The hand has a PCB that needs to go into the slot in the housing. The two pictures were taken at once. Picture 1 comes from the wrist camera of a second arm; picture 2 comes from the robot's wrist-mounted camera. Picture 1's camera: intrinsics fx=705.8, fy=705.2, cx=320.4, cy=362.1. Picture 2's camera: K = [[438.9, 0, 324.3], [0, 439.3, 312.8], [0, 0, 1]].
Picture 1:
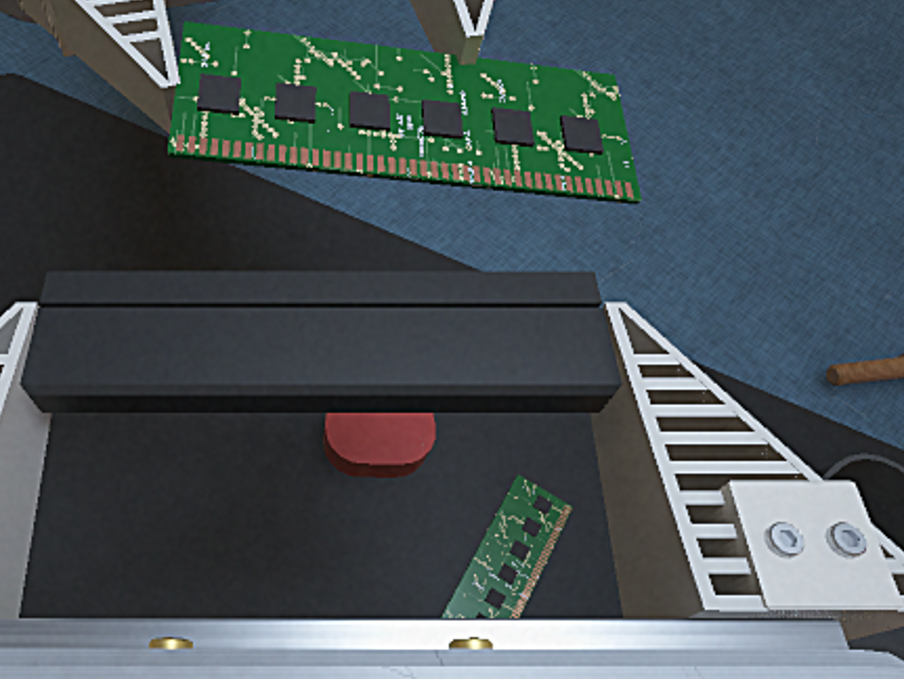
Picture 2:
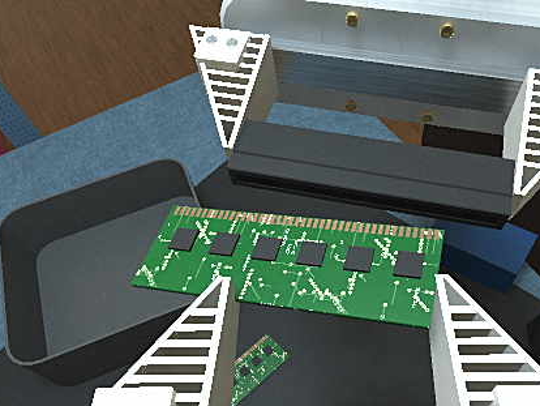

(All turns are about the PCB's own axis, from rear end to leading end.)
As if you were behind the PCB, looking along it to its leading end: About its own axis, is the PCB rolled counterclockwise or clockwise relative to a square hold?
counterclockwise
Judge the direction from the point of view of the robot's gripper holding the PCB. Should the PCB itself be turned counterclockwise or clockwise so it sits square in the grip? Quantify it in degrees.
clockwise, 7°
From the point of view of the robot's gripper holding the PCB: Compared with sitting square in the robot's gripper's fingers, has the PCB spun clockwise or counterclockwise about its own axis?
counterclockwise
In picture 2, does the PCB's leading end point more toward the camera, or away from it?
away
